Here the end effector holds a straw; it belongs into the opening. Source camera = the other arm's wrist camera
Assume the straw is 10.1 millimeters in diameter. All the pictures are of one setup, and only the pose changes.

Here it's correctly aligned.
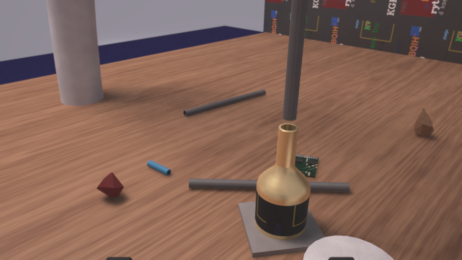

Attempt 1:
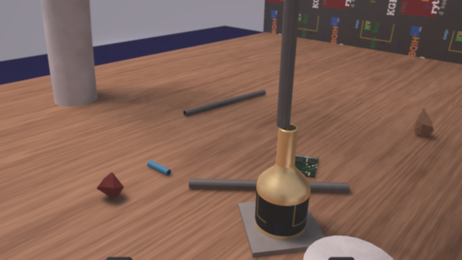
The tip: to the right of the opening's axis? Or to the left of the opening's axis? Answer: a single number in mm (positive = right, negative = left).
-4
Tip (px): (283, 124)
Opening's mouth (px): (288, 127)
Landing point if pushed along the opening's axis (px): (282, 125)
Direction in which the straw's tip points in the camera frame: [0.01, 0.89, 0.46]

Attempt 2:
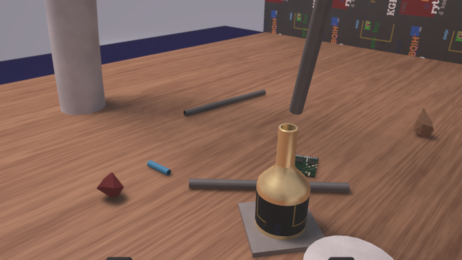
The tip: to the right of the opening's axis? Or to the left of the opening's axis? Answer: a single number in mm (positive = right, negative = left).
4
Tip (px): (295, 110)
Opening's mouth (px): (288, 127)
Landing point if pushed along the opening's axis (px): (294, 126)
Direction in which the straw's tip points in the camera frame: [-0.08, 0.75, 0.65]

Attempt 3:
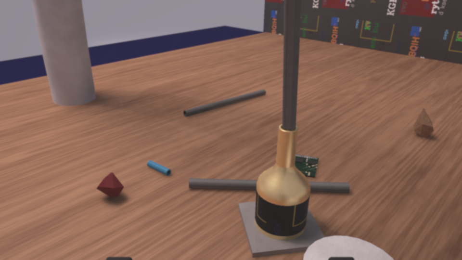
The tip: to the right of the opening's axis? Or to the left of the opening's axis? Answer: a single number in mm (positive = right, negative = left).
0
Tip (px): (288, 125)
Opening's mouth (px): (288, 127)
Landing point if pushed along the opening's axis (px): (288, 127)
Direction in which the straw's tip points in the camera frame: [0.07, 0.81, 0.58]

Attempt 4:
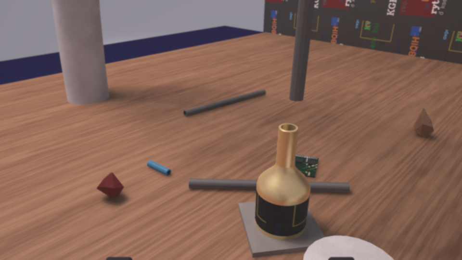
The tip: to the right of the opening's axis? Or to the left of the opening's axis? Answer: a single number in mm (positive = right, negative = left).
4
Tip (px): (296, 99)
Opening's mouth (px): (288, 127)
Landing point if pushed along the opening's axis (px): (293, 127)
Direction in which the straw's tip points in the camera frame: [-0.02, 0.91, 0.42]

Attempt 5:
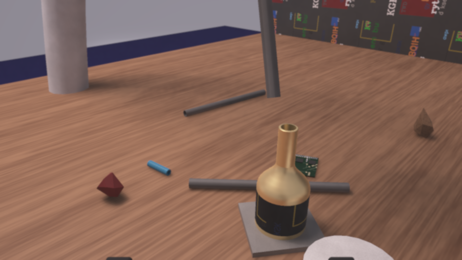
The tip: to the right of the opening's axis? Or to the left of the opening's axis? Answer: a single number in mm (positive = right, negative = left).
-13
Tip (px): (273, 97)
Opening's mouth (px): (288, 127)
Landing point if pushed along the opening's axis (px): (272, 122)
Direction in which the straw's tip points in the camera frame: [0.10, 0.99, 0.10]

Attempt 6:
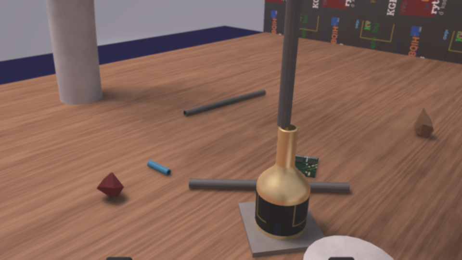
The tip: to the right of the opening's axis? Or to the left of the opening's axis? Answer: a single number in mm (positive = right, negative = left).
-4
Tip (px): (283, 124)
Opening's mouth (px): (288, 127)
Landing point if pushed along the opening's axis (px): (283, 124)
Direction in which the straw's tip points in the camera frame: [-0.01, 0.90, 0.44]

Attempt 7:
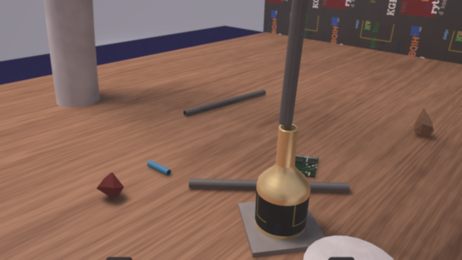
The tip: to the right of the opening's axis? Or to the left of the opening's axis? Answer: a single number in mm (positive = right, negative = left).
-3
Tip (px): (285, 122)
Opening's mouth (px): (288, 127)
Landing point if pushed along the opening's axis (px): (285, 127)
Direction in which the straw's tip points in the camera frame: [-0.04, 0.89, 0.46]
